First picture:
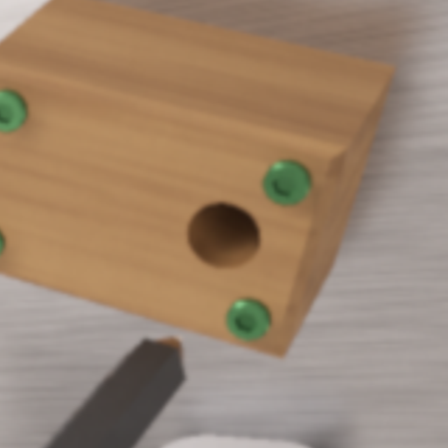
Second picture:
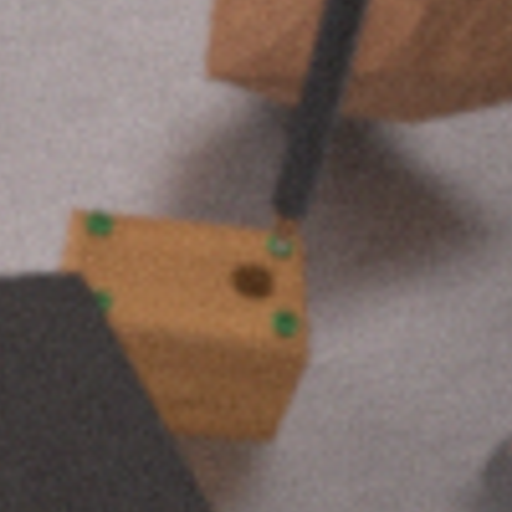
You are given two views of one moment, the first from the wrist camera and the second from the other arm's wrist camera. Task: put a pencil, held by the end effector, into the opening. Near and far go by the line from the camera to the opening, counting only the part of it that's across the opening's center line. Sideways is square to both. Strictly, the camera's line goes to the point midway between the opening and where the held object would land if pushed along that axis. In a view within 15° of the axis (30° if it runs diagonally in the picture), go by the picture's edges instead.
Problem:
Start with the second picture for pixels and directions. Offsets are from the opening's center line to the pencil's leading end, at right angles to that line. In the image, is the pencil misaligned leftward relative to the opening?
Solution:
No
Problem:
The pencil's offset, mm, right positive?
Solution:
2.6 mm
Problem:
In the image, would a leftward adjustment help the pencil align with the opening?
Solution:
Yes
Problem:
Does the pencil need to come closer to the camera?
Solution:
No.
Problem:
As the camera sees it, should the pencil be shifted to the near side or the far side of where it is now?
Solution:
the far side
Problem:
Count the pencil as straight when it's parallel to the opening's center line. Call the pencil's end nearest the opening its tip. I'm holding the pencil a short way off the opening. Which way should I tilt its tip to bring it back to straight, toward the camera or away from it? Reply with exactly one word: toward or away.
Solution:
away
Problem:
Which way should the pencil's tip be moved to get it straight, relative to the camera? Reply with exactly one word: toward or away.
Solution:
away
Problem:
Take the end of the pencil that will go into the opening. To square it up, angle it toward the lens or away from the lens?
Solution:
Away from the lens
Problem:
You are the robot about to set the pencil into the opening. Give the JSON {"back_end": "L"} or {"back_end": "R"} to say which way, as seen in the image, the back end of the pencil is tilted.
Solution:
{"back_end": "L"}
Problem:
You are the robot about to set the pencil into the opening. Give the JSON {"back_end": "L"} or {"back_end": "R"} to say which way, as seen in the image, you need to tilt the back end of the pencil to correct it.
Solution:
{"back_end": "R"}
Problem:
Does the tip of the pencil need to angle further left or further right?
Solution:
Further left
